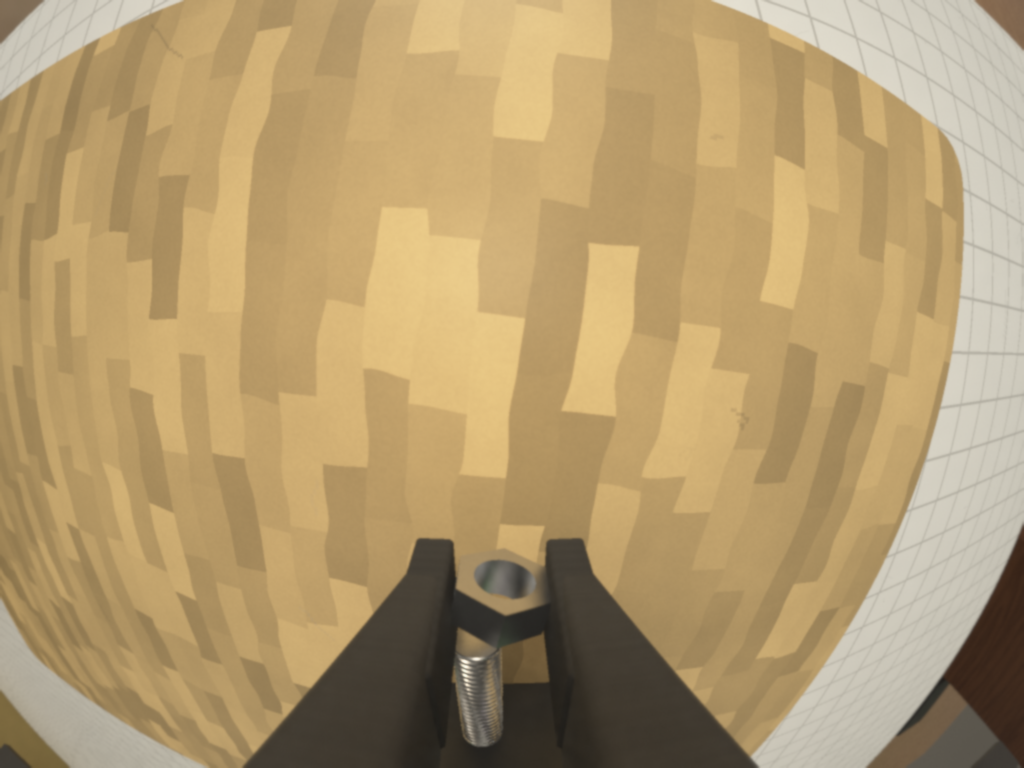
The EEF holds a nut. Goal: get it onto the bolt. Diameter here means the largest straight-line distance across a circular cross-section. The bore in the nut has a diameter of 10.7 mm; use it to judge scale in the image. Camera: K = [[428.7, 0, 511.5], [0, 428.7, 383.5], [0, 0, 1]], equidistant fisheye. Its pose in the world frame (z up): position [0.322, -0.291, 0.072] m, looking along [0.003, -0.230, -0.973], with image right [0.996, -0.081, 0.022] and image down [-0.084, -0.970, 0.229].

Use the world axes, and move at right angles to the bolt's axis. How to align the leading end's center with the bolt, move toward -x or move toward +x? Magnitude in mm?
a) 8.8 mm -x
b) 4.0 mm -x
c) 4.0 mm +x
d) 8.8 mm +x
b
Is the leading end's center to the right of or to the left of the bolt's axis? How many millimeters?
3.9 mm right
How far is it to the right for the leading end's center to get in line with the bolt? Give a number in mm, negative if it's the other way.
-3.9
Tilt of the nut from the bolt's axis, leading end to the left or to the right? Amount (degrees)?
11° left
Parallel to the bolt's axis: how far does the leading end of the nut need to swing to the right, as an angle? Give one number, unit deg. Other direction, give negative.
11
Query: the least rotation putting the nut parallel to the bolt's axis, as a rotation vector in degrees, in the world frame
[0, 0, 11]
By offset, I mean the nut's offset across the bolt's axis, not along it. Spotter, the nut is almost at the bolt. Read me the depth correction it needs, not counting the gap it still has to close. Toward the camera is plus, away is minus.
-1.0 mm
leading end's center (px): (496, 612)
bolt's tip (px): (476, 641)
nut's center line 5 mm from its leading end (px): (501, 593)
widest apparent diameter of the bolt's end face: 49 px
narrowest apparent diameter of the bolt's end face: 34 px
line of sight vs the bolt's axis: 42°
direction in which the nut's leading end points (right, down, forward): [-0.20, 0.95, 0.22]
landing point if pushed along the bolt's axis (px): (496, 644)
